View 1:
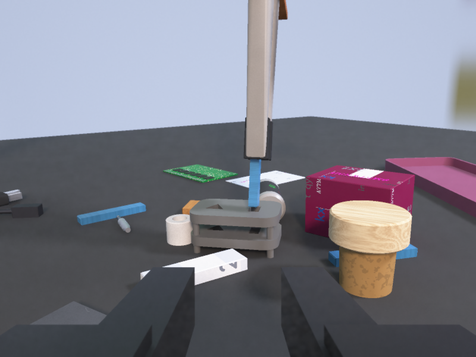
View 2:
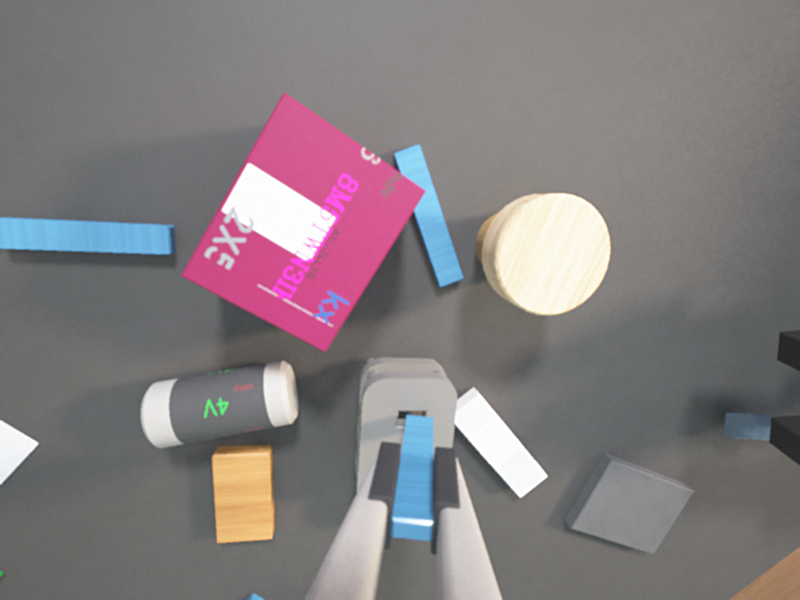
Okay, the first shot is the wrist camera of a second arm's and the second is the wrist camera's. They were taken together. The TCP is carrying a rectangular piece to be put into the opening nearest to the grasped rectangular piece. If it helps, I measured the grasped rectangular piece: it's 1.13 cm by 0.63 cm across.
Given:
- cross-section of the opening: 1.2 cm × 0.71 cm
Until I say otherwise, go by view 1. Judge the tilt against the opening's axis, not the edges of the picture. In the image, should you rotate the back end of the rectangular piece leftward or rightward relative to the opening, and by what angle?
Leftward, 3°
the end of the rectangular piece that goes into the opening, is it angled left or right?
left
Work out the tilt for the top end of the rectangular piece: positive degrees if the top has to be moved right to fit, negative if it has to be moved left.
-3°
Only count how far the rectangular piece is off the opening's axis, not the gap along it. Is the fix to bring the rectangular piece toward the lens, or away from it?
Away from the lens, 3 mm.
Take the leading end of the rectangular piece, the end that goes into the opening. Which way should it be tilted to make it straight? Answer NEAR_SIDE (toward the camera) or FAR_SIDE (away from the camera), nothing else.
FAR_SIDE
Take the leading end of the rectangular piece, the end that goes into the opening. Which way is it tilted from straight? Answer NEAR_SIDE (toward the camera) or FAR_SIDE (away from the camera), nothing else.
NEAR_SIDE
